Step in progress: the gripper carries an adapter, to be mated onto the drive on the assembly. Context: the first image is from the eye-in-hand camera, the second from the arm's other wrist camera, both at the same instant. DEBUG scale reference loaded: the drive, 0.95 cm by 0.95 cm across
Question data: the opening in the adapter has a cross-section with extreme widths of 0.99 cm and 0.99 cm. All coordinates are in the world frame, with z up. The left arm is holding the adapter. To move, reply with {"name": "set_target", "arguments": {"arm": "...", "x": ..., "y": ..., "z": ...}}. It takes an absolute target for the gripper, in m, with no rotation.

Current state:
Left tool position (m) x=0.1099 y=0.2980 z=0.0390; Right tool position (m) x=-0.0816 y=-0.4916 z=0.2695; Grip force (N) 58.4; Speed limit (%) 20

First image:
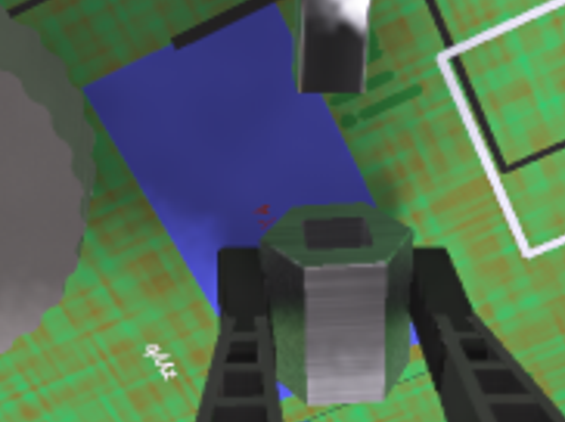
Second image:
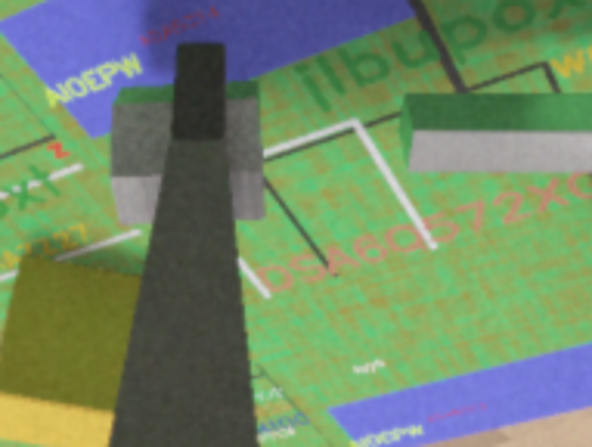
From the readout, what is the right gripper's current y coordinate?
-0.4916
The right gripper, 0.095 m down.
{"name": "set_target", "arguments": {"arm": "right", "x": -0.0816, "y": -0.4916, "z": 0.1745}}
